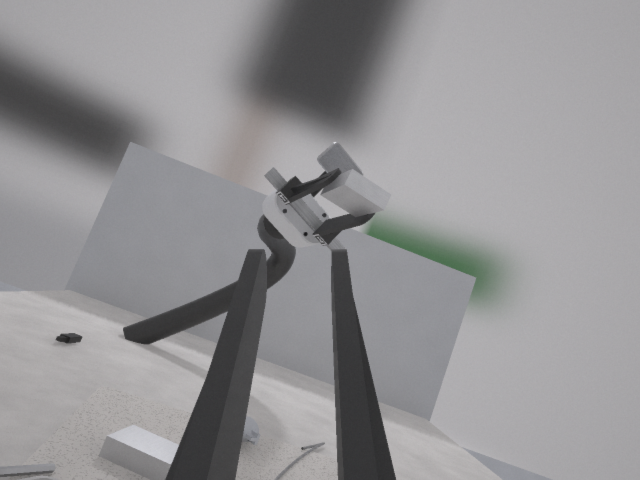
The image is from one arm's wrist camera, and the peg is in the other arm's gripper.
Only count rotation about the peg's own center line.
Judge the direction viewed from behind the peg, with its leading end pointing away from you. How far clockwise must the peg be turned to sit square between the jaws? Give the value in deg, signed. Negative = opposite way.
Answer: -18

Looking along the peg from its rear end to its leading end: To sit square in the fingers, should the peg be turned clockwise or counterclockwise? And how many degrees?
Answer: 18 degrees counterclockwise

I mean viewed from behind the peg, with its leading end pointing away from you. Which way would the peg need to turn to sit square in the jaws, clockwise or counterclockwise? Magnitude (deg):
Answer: 18 degrees counterclockwise

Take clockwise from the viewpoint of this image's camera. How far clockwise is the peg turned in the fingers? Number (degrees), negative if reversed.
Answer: -18

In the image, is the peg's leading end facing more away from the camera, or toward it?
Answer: toward
